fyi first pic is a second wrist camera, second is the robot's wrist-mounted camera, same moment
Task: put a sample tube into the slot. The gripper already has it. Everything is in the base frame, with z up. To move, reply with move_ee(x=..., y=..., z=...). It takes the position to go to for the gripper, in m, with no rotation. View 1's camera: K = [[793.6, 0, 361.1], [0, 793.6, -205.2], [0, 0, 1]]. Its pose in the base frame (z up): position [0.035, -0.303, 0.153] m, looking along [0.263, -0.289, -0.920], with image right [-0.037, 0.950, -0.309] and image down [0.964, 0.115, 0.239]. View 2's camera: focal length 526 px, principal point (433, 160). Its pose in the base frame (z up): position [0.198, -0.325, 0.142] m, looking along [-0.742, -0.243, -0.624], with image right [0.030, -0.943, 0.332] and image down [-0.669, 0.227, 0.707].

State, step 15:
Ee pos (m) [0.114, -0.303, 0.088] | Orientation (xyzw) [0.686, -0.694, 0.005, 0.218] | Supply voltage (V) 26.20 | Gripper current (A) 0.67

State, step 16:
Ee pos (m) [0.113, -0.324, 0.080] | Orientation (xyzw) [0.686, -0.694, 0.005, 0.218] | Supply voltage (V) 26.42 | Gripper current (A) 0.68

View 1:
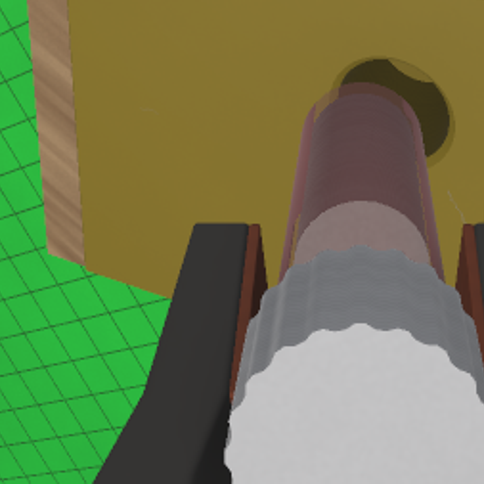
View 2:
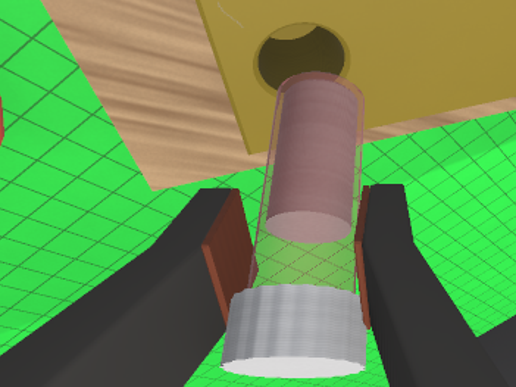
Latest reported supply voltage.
26.42 V
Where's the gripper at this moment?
[0.113, -0.324, 0.080]
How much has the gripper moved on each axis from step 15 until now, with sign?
[-0.001, -0.021, -0.008]
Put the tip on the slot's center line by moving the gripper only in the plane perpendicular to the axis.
move_ee(x=0.115, y=-0.322, z=0.080)
